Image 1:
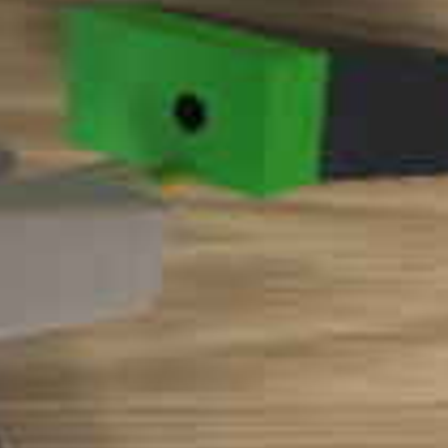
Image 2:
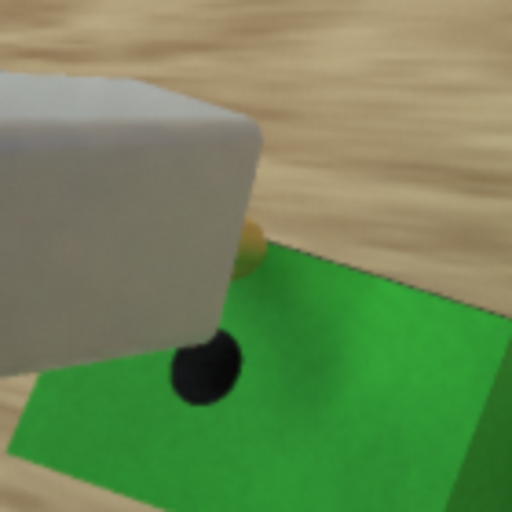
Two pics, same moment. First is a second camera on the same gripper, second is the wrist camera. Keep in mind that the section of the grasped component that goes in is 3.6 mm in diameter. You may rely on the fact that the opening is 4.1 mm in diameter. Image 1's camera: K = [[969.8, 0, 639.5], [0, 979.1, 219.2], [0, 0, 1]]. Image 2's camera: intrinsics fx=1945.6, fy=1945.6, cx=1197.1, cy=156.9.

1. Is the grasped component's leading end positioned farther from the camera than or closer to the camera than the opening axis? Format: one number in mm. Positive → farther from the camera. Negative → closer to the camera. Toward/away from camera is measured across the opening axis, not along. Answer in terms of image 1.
2

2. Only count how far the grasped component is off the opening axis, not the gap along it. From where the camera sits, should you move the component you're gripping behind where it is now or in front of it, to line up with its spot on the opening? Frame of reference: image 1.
In front

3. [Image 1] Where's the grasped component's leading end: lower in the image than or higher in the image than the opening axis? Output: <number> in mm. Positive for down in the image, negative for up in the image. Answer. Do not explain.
6

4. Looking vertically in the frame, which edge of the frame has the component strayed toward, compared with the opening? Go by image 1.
The bottom edge

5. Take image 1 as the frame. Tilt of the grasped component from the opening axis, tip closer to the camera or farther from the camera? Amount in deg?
closer, 1 degree

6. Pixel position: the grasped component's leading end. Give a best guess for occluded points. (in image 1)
[185, 171]

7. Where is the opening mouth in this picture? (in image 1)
[190, 113]

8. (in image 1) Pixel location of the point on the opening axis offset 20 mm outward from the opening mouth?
[22, 146]

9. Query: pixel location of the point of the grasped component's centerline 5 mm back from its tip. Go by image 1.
[149, 183]

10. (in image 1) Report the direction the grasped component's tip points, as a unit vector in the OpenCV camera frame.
[0.30, -0.28, 0.91]

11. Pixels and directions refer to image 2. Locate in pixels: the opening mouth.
[206, 366]

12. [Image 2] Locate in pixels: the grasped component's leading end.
[242, 252]

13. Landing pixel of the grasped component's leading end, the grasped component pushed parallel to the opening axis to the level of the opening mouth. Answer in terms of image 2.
[249, 254]

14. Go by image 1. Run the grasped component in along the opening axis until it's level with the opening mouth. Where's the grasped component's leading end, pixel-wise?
[188, 170]
